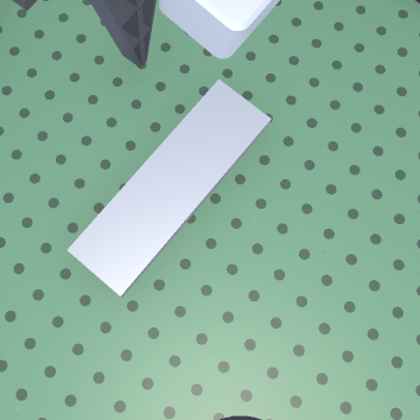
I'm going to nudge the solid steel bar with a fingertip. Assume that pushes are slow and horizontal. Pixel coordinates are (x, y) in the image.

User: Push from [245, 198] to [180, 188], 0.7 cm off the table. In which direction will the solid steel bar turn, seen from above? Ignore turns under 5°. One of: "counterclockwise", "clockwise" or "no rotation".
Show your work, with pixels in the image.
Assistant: In the image, it goes mostly left.
The center of mass is at [171, 185].
The push's line passes through the center of mass.
Pushing left, through the center of mass, slides it with almost no turn.
Answer: no rotation
